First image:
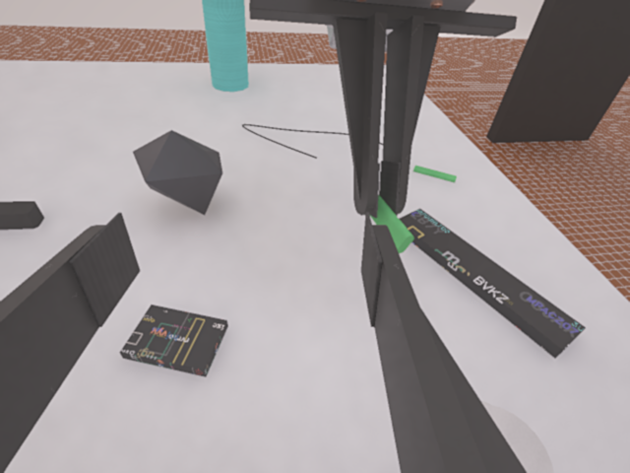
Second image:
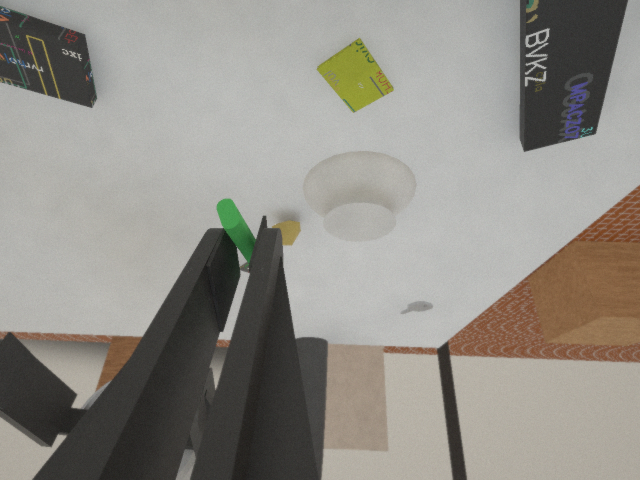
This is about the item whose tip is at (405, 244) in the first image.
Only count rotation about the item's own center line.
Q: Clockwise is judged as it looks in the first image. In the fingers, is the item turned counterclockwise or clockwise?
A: Clockwise
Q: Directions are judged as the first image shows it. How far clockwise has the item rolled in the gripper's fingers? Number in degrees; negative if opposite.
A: 23
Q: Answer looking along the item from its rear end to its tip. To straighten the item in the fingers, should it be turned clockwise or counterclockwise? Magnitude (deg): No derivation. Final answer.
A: Clockwise, 23°
